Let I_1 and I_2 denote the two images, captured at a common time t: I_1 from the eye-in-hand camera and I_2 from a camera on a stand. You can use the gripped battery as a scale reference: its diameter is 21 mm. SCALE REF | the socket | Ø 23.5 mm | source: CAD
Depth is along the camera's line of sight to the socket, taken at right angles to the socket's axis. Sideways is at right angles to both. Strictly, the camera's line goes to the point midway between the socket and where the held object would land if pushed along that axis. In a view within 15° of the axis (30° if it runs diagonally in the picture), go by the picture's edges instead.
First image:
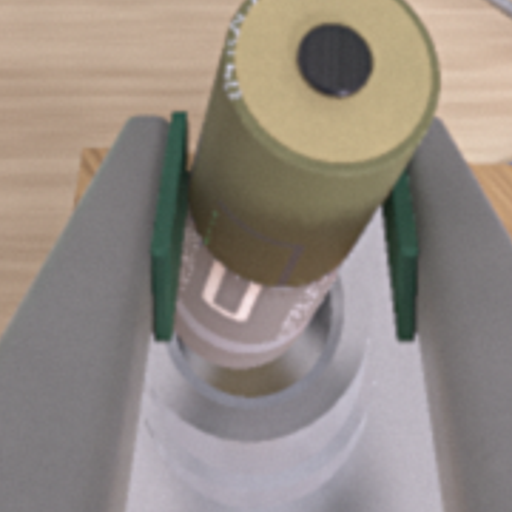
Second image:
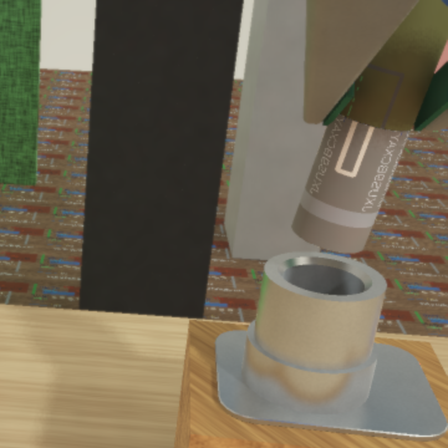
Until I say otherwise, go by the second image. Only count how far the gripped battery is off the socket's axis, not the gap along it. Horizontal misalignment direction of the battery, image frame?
left

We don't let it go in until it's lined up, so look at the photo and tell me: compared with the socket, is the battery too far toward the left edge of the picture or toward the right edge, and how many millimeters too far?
Toward the left edge, 1 mm

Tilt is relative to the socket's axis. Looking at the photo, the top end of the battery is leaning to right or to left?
right

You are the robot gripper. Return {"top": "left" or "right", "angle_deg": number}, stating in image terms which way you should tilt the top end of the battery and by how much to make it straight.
{"top": "left", "angle_deg": 9}

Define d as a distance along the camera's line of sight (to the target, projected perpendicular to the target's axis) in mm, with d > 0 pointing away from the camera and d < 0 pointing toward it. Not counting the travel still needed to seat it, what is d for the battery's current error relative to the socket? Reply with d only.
-1

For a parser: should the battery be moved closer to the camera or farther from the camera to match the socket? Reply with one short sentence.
It should be moved farther from the camera.
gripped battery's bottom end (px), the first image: [238, 284]
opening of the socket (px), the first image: [252, 304]
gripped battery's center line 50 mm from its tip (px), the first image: [298, 144]
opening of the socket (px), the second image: [324, 275]
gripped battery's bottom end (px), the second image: [326, 237]
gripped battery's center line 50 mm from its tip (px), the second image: [391, 65]
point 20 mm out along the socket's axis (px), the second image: [336, 211]
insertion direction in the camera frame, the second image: [-0.03, 0.90, 0.44]
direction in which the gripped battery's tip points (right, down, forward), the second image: [-0.19, 0.86, 0.47]
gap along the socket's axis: 12 mm
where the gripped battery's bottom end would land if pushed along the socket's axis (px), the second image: [319, 276]
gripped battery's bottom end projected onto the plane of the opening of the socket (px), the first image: [240, 311]
